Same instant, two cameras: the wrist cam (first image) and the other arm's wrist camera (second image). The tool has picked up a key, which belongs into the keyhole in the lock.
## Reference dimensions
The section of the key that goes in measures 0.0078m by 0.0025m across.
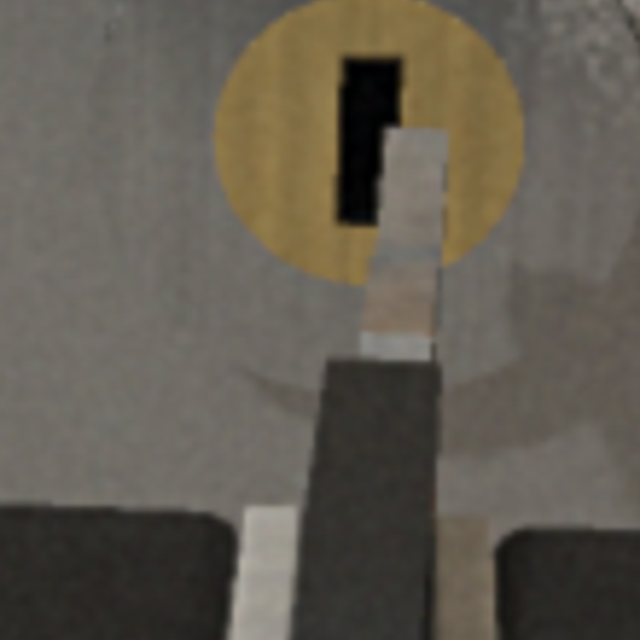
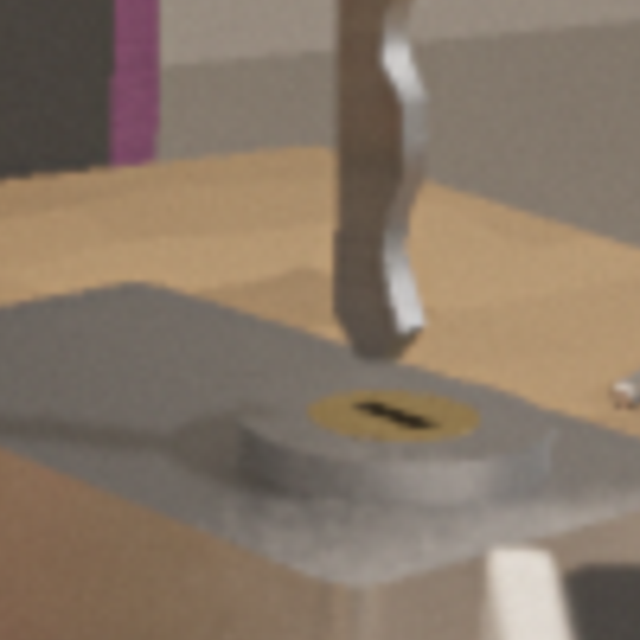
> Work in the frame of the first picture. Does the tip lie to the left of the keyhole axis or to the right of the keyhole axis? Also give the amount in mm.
Right, 2 mm
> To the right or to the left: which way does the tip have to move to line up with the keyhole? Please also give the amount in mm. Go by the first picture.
Left, 2 mm
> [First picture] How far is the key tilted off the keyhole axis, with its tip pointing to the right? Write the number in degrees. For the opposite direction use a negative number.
2
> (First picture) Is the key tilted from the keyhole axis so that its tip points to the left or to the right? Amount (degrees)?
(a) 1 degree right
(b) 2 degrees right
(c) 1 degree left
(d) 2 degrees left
b
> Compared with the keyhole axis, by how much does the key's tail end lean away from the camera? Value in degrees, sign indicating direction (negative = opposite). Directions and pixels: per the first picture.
5
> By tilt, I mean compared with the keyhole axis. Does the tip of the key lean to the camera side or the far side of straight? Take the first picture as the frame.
It leans to the camera side, by 5°.
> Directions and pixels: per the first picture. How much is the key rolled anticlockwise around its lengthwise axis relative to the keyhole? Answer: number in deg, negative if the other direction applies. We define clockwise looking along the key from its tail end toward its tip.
0
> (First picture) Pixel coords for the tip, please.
(417,177)
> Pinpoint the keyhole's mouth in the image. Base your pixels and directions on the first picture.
(368,141)
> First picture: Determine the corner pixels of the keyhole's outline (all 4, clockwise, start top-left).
(339,53), (404,56), (397,227), (334,224)
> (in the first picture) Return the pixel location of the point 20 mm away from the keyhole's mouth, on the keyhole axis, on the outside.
(359,320)
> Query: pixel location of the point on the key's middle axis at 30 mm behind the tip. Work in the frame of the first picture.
(379,564)
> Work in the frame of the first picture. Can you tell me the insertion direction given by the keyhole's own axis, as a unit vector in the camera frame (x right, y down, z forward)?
[0.07, -0.40, 0.91]
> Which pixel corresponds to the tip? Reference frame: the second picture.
(379,359)
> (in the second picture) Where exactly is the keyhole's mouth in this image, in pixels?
(394,415)
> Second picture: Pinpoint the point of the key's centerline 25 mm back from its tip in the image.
(381,41)
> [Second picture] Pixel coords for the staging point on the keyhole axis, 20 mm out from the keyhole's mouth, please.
(404,170)
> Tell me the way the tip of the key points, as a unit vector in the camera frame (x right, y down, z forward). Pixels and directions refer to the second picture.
[0.02, 0.98, 0.18]
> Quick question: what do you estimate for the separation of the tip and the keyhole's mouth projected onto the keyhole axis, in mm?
5 mm
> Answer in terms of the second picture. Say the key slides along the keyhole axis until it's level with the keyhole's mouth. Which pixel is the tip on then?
(377,421)
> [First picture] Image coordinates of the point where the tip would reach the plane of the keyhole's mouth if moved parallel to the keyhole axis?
(417,136)
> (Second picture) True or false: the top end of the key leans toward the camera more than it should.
False
